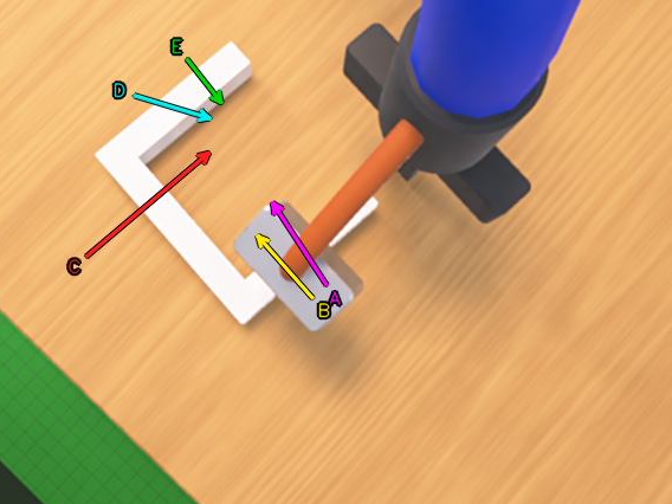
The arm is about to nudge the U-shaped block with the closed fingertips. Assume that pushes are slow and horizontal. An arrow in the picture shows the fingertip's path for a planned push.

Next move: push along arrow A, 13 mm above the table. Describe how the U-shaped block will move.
It slides, and turns counterclockwise by about 10° (seen from above).
